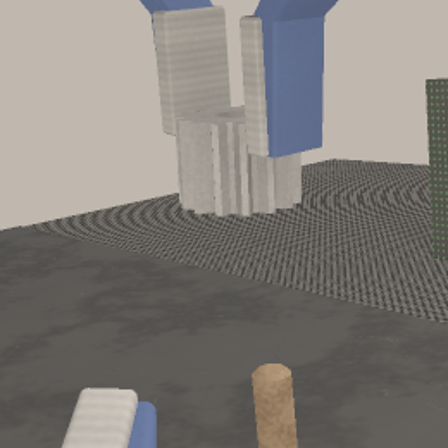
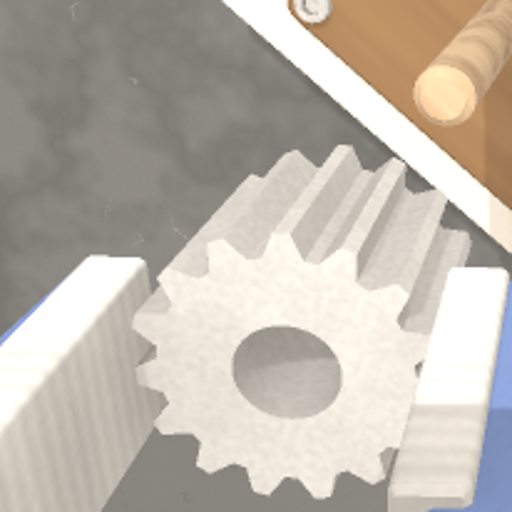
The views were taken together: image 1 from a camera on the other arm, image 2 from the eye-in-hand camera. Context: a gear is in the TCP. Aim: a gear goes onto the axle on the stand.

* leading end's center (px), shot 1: (241, 200)
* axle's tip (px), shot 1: (271, 368)
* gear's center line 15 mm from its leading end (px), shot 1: (238, 130)
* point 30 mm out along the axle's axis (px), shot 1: (259, 239)
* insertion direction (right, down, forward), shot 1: [0.08, 0.97, 0.23]
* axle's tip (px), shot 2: (442, 99)
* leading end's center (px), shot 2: (346, 264)
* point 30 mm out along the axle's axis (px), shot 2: (372, 189)
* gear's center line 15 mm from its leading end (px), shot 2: (300, 349)
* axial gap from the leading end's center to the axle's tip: 39 mm
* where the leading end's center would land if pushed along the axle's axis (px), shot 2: (444, 126)
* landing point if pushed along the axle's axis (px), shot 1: (257, 373)
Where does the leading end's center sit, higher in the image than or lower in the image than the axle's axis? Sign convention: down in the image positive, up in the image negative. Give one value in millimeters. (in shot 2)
4
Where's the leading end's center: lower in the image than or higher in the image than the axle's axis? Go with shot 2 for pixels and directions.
lower
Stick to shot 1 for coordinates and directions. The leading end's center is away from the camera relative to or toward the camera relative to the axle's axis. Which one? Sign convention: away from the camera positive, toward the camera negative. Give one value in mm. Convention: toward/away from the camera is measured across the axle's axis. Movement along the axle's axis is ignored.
-3
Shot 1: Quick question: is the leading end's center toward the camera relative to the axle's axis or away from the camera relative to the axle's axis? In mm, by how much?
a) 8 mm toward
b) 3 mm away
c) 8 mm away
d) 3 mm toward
d
